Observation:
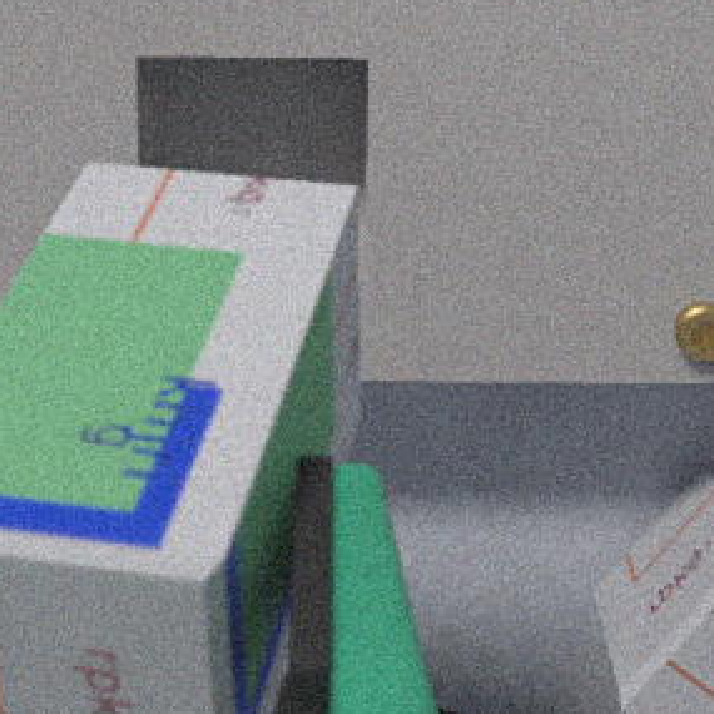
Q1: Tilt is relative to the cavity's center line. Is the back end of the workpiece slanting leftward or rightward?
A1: It slants leftward.
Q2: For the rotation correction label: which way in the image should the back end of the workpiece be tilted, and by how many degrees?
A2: Right, 8°
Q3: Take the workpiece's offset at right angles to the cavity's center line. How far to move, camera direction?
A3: 1.1 mm toward the camera.
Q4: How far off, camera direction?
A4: 1.1 mm too far from the camera.
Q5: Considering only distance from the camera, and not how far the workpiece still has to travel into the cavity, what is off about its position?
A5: It is too far from the camera
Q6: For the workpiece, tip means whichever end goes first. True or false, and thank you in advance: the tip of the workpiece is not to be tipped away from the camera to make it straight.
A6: False
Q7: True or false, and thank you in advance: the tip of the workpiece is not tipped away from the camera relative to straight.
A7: True
